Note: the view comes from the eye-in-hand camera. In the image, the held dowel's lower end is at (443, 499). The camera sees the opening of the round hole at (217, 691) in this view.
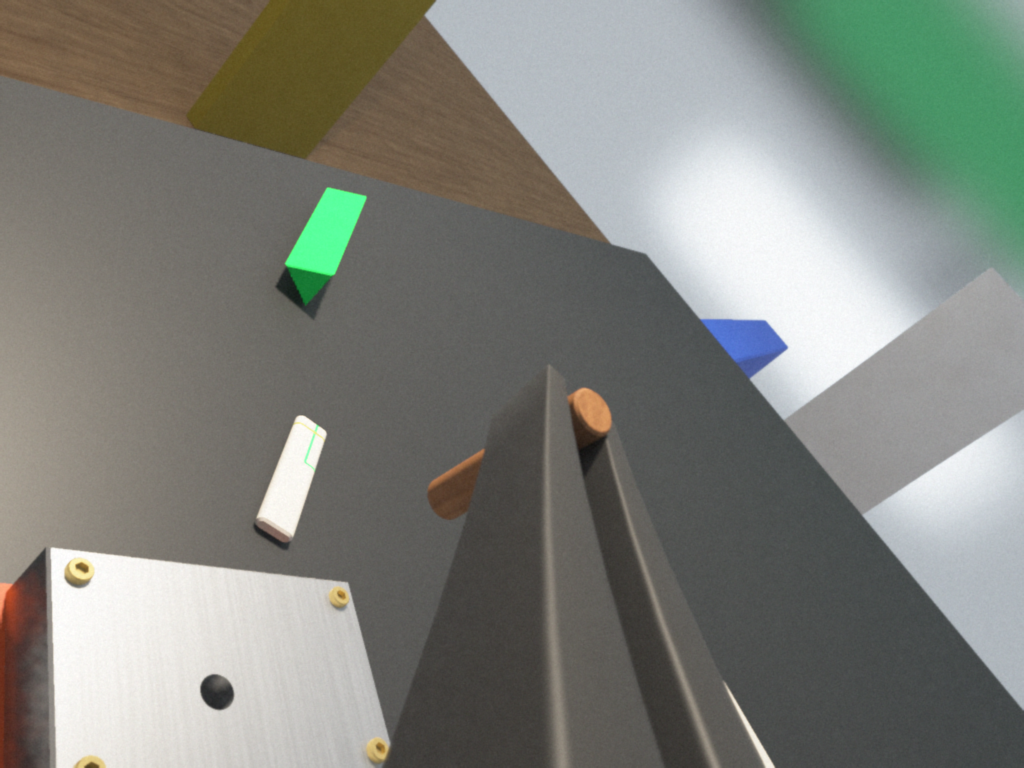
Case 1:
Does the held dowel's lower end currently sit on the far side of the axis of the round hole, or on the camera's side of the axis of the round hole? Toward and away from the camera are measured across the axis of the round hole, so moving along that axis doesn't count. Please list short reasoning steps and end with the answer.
Leading end at (443, 499), round hole at (217, 691)
Gap along the axis ≈ 68.8 mm
Pushed straight in, it lands at (214, 695)
Its miss has a component of 4.8 px towards the camera
Scale that way ≈ 4.33 px/mm
Offset = 4.8 / 4.33 = 1.1 mm
Answer: camera's side
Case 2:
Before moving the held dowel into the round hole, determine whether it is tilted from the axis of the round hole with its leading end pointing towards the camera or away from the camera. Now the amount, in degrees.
away, 17 degrees
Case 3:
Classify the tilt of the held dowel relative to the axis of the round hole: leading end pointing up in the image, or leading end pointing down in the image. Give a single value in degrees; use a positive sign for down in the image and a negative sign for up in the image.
-7
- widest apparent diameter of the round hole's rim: 38 px
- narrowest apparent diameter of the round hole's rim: 32 px
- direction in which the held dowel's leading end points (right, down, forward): [-0.65, 0.44, 0.62]
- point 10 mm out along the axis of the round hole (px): (245, 667)
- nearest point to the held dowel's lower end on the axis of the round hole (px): (445, 496)
